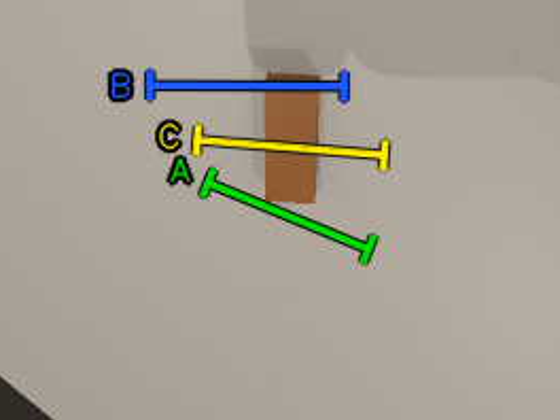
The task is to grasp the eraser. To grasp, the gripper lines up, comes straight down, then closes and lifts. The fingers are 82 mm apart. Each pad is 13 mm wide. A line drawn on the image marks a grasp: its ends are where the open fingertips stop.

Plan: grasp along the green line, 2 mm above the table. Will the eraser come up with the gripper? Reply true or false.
false
